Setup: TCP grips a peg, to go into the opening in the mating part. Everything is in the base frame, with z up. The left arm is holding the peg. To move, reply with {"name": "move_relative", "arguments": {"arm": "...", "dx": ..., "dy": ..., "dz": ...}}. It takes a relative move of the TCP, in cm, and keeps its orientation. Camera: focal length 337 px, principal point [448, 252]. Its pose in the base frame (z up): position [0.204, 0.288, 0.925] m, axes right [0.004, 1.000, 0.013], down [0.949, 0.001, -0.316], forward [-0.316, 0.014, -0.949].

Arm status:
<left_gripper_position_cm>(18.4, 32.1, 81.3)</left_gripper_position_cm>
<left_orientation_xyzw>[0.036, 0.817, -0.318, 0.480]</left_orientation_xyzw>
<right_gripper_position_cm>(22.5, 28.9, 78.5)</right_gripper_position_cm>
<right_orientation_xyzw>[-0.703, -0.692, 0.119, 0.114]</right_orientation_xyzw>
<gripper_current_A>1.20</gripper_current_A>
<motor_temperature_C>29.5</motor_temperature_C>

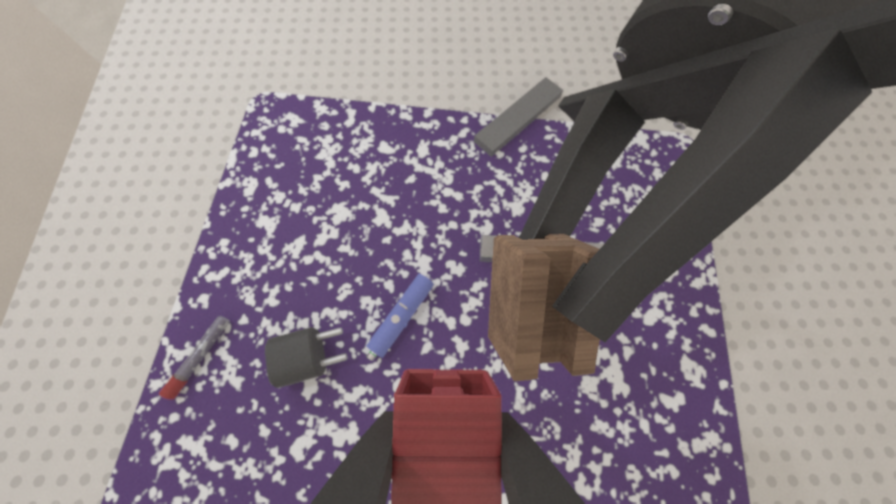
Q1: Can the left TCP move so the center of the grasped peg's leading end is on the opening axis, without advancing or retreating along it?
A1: {"name": "move_relative", "arguments": {"arm": "left", "dx": -0.1, "dy": -3.1, "dz": -0.1}}
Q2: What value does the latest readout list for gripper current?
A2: 1.20 A
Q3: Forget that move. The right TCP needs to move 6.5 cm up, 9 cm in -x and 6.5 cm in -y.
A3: {"name": "move_relative", "arguments": {"arm": "right", "dx": -9.0, "dy": -6.5, "dz": 6.5}}
